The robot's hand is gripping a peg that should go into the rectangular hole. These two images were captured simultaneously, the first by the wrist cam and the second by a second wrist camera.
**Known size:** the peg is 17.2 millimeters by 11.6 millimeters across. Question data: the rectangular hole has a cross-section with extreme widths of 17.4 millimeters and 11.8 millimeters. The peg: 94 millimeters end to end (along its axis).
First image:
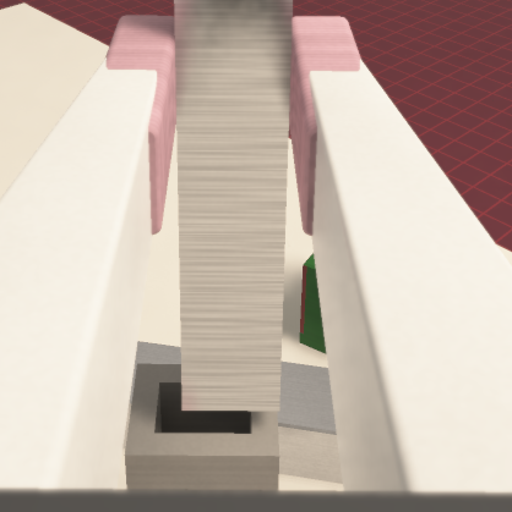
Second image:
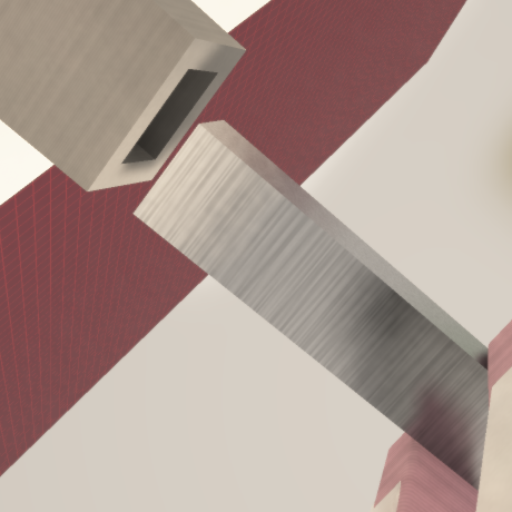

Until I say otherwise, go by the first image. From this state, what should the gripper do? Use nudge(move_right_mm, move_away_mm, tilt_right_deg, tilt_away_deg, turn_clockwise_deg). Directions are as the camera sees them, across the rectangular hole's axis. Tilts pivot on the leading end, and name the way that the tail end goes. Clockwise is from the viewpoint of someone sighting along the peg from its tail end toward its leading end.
nudge(-5.0, 0.0, 0, -3, 0)
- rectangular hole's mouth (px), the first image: (204, 407)
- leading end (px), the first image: (231, 386)
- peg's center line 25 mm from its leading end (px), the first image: (231, 272)
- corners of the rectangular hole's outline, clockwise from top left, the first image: (159, 382), (250, 383), (251, 433), (154, 432)
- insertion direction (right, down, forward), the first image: [0.00, 0.91, 0.41]
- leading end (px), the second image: (179, 165)
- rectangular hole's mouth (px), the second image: (170, 117)
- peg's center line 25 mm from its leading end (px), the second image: (309, 273)
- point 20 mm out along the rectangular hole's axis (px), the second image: (276, 208)
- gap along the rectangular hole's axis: 5 mm
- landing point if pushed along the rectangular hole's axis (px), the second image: (152, 142)
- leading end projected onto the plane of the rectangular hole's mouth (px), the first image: (230, 407)
